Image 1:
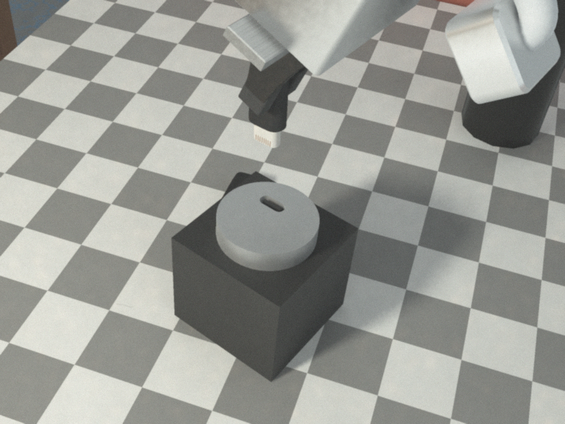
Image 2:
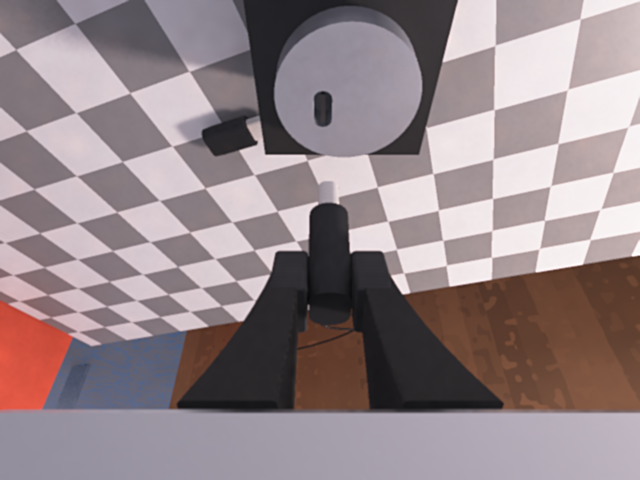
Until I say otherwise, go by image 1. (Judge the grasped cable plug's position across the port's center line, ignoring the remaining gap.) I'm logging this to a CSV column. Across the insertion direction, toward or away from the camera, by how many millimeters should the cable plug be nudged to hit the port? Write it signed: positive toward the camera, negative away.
2.1
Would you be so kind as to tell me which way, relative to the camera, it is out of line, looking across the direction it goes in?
Away from the camera
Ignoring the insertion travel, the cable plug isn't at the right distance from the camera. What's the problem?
It's too far from the camera.
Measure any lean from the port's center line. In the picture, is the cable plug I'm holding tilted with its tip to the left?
No
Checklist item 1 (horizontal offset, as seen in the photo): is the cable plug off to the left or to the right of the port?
Left
